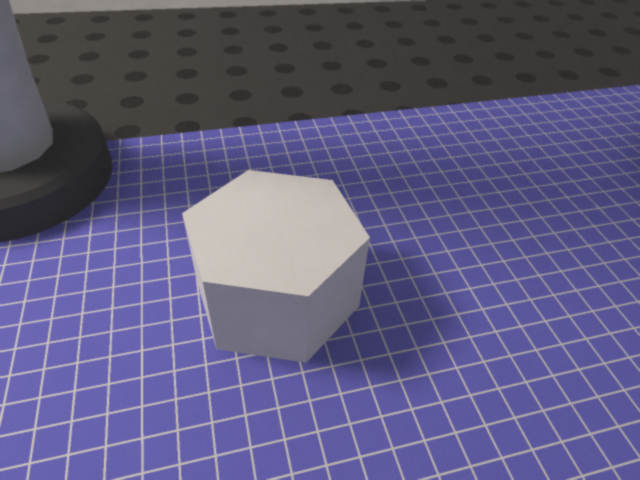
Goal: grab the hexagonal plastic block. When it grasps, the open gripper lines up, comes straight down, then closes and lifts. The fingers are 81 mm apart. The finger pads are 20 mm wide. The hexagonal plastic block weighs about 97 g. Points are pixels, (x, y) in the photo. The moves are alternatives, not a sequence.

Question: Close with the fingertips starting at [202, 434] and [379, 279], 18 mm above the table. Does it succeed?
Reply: No

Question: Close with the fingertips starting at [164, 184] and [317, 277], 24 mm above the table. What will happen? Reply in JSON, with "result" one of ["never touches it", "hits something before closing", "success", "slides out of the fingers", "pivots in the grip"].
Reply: {"result": "hits something before closing"}

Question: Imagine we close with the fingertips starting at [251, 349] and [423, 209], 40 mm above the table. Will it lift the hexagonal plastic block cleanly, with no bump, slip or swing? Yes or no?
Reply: No

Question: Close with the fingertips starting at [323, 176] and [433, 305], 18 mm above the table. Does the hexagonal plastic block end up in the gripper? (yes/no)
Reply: no

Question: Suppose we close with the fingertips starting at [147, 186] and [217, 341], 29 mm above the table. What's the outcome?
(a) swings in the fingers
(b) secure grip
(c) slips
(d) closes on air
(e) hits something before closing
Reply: c

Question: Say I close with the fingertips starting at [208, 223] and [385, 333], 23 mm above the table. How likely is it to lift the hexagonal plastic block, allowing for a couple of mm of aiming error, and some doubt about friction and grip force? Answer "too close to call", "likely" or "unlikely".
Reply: likely
